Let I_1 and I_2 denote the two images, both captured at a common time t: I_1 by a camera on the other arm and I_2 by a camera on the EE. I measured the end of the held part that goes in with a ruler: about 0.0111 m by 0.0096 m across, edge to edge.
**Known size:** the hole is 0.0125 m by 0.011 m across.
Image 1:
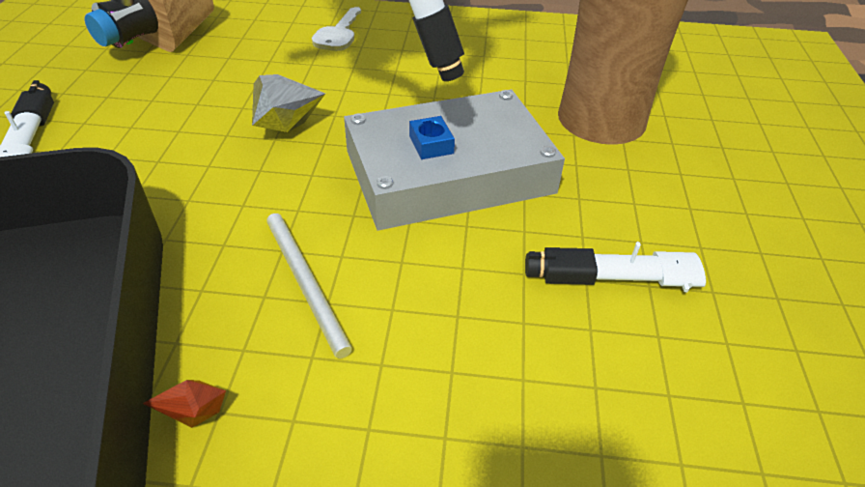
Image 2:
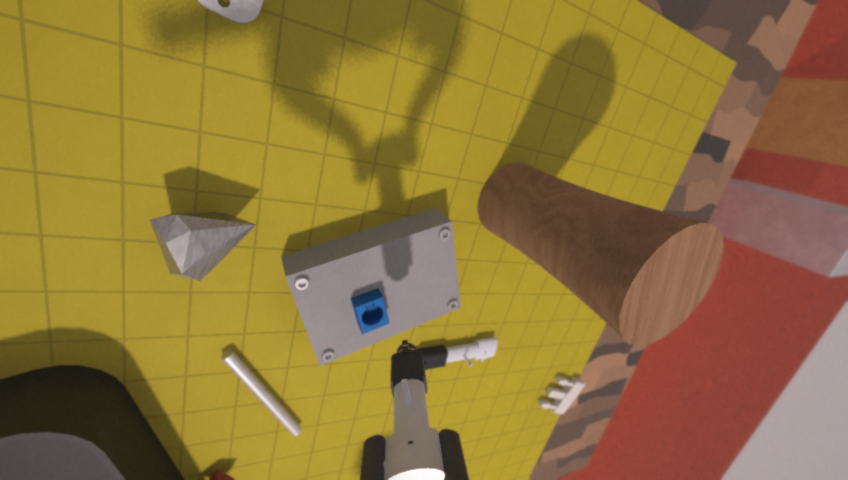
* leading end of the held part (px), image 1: (453, 76)
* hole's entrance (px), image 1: (431, 129)
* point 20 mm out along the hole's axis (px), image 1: (432, 87)
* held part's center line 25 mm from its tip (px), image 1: (431, 15)
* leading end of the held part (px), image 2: (407, 351)
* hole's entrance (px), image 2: (372, 316)
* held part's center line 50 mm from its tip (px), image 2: (411, 433)
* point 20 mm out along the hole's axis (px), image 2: (386, 341)
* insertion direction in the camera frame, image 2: [-0.41, -0.41, 0.81]
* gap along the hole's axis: 26.7 mm
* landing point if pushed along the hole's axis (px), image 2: (387, 317)
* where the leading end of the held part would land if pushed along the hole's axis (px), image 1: (450, 131)
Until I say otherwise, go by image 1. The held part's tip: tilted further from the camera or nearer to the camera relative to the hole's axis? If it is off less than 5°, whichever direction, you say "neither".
nearer
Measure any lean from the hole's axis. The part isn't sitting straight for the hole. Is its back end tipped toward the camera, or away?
Away
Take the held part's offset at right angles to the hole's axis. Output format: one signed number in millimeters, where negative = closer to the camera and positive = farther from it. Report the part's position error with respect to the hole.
-1.7
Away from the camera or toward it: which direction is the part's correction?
Away from the camera.
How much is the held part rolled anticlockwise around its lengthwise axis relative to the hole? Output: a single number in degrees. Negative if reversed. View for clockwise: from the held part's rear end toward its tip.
-2
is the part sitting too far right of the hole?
yes
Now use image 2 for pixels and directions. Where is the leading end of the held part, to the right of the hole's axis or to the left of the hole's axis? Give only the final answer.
right
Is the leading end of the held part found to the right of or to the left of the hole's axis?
right
